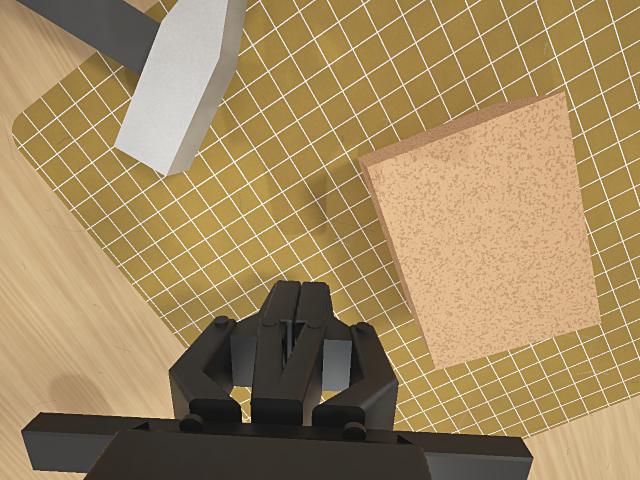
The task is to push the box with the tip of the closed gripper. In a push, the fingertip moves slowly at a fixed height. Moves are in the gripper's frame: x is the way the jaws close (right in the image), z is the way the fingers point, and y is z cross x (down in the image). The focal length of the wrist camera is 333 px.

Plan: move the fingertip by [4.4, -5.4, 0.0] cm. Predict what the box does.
It slides, and turns clockwise by about 40° (seen from above).

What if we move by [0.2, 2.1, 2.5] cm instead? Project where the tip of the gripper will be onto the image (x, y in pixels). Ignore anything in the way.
[309, 318]
